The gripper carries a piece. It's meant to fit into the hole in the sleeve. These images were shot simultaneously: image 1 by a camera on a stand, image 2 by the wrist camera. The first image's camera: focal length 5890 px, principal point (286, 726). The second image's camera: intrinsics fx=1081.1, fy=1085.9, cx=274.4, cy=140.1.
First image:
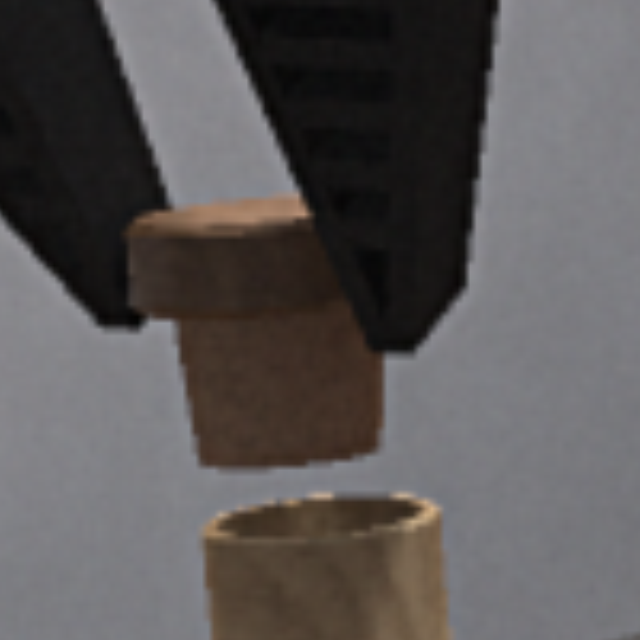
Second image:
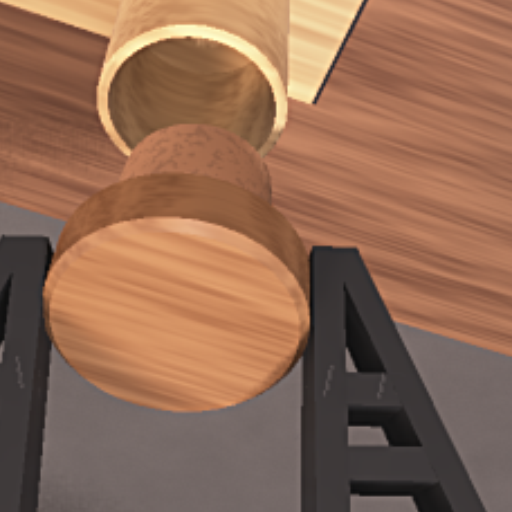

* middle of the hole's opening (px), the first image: (319, 517)
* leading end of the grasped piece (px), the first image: (290, 455)
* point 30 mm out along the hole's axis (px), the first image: (293, 214)
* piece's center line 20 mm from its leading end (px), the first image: (272, 250)
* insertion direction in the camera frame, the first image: [0.09, 0.97, 0.21]
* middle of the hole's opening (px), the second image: (191, 108)
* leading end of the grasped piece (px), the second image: (197, 184)
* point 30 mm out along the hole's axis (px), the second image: (167, 282)
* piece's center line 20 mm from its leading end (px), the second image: (179, 300)
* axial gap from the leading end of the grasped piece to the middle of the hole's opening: 7 mm
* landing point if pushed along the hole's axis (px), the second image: (202, 146)
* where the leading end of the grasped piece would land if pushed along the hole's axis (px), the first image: (296, 529)

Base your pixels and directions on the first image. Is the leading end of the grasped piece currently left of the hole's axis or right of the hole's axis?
left

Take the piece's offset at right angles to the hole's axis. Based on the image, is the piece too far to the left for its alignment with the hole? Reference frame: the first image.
Yes

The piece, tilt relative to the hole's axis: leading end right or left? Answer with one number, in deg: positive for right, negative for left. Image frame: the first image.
-0.1

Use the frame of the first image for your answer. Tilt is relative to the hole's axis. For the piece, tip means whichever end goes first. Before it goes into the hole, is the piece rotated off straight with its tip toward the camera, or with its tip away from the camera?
It's rotated with its tip toward the camera.

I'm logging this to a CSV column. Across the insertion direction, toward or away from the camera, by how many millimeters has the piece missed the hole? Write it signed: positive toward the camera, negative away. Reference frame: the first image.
6

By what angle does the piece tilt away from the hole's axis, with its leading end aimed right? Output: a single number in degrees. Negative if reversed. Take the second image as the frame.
1.3
